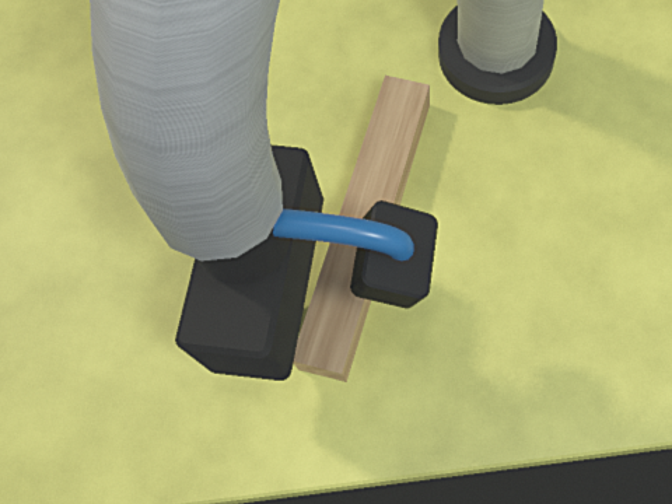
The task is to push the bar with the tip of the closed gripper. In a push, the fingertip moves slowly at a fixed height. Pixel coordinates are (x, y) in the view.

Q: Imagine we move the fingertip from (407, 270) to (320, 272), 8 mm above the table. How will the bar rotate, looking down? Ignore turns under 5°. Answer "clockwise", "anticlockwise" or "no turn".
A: clockwise
